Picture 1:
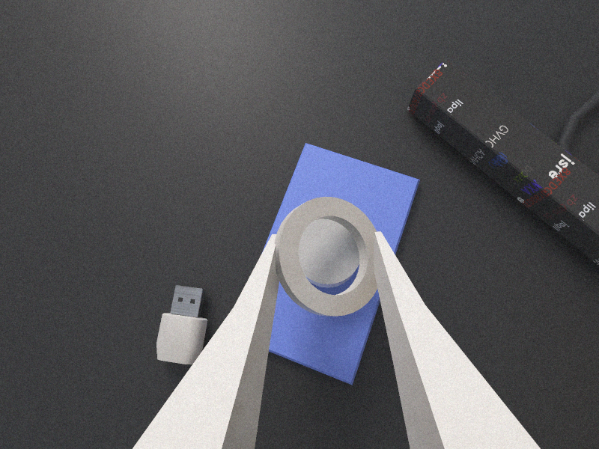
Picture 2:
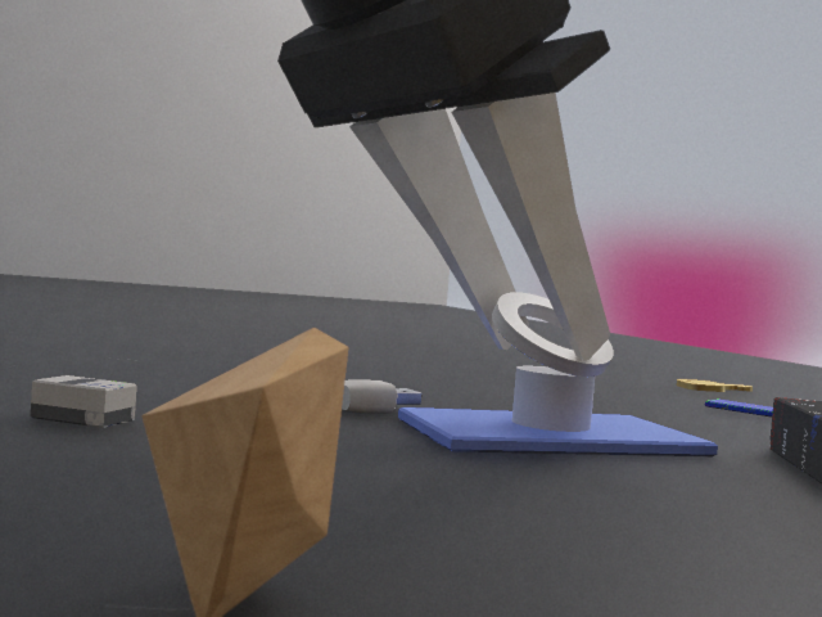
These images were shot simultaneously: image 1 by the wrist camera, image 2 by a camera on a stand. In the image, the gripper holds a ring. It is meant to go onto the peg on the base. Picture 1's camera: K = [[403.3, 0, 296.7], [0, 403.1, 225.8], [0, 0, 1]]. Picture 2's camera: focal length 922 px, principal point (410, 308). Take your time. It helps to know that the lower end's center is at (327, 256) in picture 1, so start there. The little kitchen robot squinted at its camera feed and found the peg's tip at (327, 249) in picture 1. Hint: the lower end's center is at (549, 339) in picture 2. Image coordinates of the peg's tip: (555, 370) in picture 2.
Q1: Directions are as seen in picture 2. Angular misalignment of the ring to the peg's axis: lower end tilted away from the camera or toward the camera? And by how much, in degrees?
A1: 21° away
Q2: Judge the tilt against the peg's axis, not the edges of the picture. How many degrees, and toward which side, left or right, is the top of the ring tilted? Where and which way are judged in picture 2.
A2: 21 degrees, right
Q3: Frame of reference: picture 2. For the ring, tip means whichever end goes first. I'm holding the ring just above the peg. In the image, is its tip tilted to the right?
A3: No
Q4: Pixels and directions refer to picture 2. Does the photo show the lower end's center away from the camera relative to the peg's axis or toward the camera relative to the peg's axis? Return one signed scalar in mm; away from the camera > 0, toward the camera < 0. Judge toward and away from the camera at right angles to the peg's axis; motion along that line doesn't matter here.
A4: -2.8
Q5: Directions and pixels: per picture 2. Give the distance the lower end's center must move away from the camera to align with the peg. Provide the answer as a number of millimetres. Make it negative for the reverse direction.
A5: 2.8
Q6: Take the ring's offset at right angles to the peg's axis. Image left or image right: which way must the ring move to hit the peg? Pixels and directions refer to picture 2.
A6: Image right
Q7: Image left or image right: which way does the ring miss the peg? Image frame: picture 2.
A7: Image left
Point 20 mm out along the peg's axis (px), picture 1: (327, 240)
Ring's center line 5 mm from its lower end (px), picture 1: (334, 254)
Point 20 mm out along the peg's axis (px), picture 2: (560, 310)
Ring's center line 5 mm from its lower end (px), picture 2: (555, 327)
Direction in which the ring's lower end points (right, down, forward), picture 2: [-0.37, 0.83, 0.42]
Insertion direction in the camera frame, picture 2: [-0.08, 1.00, 0.04]
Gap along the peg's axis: 10.3 mm
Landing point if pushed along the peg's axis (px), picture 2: (546, 370)
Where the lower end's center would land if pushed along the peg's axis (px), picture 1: (327, 260)
